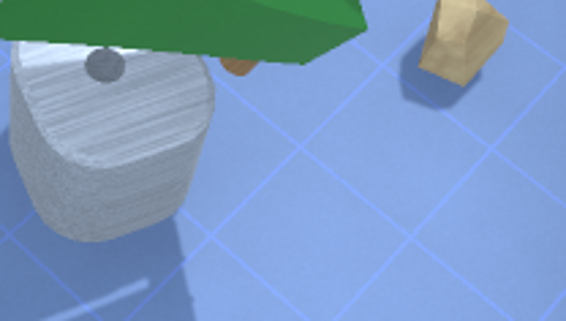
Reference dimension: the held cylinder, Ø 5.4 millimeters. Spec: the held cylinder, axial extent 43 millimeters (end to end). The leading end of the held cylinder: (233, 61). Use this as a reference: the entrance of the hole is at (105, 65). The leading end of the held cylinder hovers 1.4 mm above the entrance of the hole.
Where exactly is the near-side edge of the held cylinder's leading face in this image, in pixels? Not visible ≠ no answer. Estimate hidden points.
(232, 73)
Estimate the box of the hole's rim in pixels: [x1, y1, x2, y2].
[84, 47, 125, 82]
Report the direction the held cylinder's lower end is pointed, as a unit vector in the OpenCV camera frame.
[-0.37, 0.50, 0.78]
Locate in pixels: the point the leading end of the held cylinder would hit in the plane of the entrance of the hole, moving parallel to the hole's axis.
(232, 66)
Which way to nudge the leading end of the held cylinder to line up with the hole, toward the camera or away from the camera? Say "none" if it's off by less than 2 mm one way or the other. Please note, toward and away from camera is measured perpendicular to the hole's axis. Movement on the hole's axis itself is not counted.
toward
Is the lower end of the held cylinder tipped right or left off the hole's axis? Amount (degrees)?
Can't tell exactly from this view: somewhere between 24° left and 9° right. I'd look again from closer, or from another side.
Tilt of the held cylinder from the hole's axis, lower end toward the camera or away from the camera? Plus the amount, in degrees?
Hard to tell from this view: probably between 36° toward and 3° toward. A closer look or another angle would help.
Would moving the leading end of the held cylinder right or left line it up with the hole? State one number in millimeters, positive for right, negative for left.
-18
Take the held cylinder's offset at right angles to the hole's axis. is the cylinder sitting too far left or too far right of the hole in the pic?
too far right
